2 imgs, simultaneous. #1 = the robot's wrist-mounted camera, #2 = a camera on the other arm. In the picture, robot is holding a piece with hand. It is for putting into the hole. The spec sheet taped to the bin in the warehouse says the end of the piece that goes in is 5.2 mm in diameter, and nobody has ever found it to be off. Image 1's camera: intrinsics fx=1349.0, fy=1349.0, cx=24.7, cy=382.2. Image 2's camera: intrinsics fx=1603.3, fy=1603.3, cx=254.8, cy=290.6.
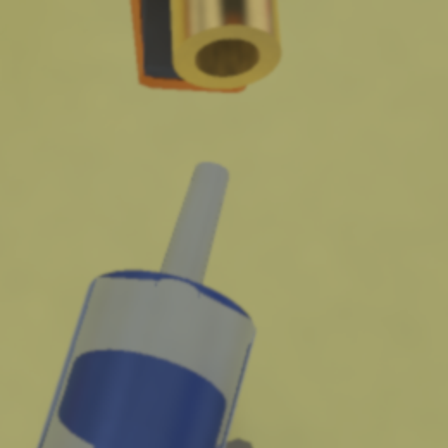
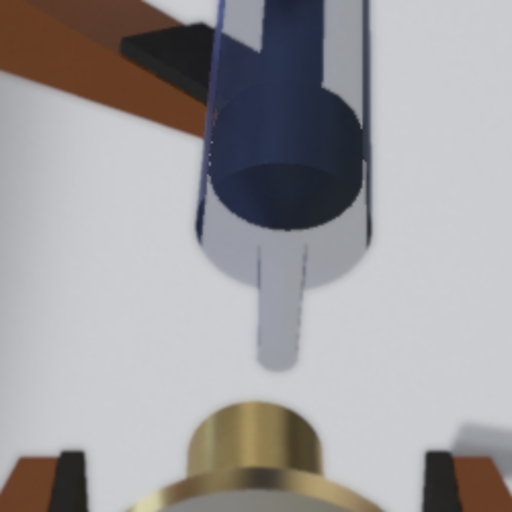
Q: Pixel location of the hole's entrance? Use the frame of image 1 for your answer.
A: (227, 58)
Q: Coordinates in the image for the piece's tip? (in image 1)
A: (212, 171)
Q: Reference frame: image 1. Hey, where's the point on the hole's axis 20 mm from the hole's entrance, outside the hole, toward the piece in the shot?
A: (236, 204)
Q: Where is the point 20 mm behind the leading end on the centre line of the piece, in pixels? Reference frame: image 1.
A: (168, 321)
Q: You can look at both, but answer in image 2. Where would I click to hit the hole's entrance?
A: (255, 458)
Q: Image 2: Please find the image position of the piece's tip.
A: (277, 359)
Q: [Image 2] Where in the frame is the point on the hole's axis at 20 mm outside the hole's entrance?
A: (255, 348)
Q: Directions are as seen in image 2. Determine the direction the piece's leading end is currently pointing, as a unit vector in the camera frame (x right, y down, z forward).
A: [-0.05, 0.71, -0.70]
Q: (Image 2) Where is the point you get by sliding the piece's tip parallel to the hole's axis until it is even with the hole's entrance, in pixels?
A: (279, 440)
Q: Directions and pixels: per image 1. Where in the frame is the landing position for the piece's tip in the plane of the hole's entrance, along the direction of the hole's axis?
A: (206, 68)
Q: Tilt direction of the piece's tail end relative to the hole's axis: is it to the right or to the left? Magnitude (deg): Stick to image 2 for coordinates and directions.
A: 3 deg right
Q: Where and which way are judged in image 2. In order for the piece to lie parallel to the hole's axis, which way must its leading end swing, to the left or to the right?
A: right
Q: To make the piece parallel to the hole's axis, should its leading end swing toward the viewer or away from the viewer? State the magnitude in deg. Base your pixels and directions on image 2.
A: 17 deg toward
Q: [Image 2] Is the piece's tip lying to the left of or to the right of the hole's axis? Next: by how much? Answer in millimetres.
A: 2.3 mm right
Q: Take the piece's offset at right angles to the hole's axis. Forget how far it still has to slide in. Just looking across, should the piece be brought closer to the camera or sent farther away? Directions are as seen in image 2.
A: farther away
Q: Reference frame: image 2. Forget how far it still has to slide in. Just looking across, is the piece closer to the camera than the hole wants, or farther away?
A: closer
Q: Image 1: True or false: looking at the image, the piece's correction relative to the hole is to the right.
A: True
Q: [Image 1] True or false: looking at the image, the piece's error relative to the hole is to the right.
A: False
